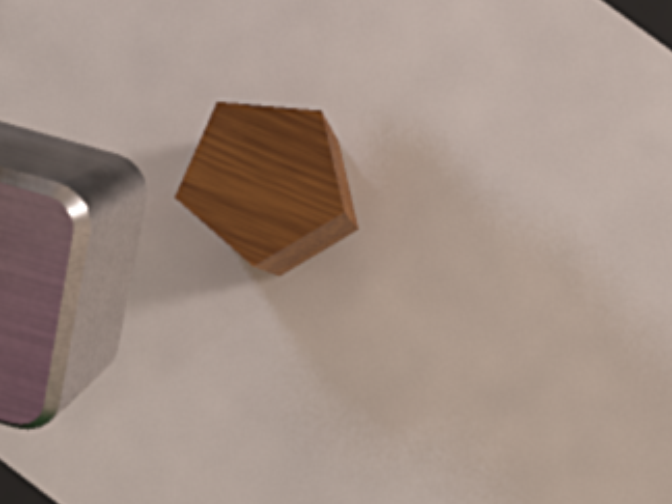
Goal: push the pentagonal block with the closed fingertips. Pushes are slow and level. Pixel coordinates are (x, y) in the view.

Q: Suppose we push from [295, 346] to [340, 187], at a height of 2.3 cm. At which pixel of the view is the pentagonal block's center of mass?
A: [275, 189]

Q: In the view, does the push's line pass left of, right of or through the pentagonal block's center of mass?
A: Right of it

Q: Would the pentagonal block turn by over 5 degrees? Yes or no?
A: Yes
